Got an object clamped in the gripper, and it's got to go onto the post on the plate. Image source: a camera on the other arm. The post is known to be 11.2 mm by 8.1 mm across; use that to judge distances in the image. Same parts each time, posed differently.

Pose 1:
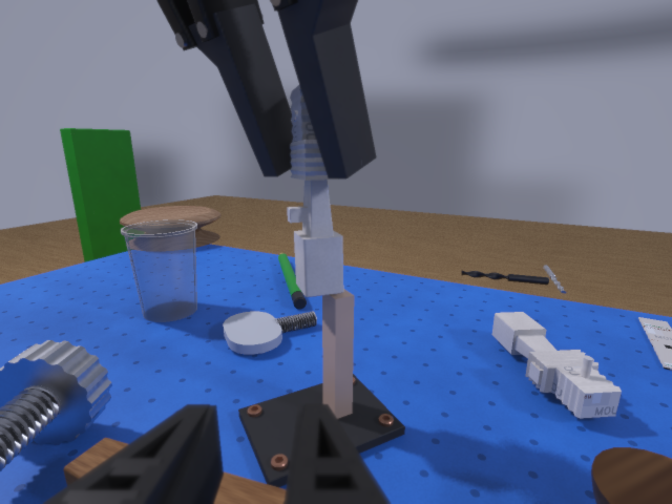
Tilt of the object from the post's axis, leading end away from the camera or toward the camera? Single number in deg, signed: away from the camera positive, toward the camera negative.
-2

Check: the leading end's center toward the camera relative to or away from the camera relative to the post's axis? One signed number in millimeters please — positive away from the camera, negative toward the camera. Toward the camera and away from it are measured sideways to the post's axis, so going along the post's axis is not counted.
2.3

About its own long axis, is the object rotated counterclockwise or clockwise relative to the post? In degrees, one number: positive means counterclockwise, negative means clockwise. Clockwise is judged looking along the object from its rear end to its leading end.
-10

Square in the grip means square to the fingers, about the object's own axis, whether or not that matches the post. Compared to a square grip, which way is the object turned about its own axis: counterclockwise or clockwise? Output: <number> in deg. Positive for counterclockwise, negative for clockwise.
-30
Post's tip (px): (337, 292)
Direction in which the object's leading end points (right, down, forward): [0.02, 0.97, 0.24]

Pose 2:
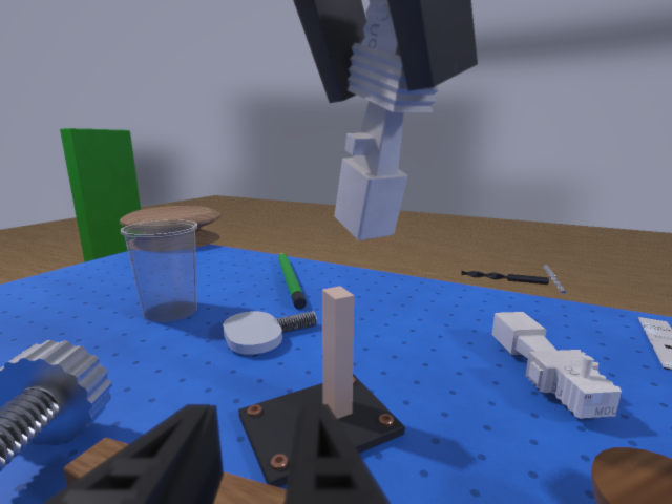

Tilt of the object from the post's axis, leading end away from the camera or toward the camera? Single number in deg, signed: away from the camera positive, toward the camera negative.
17

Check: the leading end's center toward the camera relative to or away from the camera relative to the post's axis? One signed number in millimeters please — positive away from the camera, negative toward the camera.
-5.0

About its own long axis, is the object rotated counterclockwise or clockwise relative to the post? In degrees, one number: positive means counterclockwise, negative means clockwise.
1

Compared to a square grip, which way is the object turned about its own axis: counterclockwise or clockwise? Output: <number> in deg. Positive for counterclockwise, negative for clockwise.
-5
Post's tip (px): (337, 292)
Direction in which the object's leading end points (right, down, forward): [-0.13, 0.83, 0.54]

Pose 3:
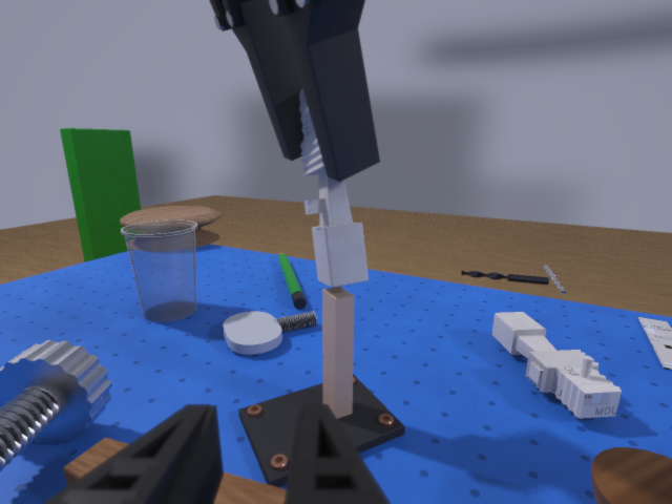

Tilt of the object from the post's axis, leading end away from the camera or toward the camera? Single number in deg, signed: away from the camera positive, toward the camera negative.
-10

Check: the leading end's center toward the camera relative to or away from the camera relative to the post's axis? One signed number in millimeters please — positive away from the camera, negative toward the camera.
0.8

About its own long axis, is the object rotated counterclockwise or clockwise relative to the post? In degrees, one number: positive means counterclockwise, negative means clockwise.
-8

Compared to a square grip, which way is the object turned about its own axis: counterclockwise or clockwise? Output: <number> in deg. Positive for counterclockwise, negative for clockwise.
-11
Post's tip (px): (337, 292)
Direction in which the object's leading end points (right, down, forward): [0.12, 0.99, 0.11]
